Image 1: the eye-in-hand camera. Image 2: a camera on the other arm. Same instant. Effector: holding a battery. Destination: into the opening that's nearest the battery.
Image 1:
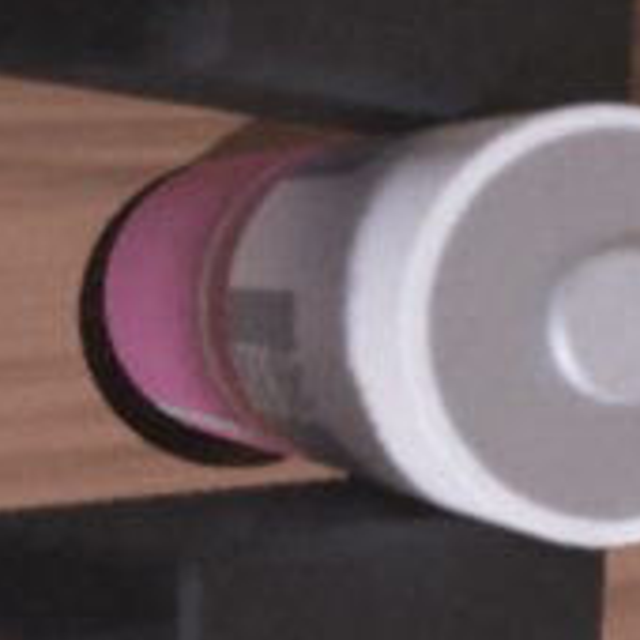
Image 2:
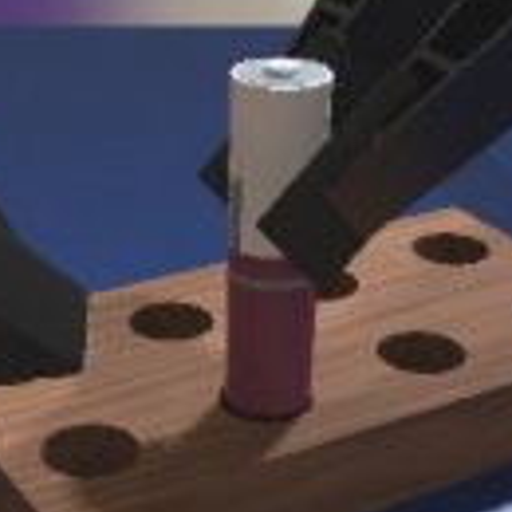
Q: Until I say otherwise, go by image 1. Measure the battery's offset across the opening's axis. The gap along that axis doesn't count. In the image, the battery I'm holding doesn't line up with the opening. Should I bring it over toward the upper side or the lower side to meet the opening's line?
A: lower

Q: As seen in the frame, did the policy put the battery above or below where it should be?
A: Above

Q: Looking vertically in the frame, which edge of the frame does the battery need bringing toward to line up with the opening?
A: The bottom edge
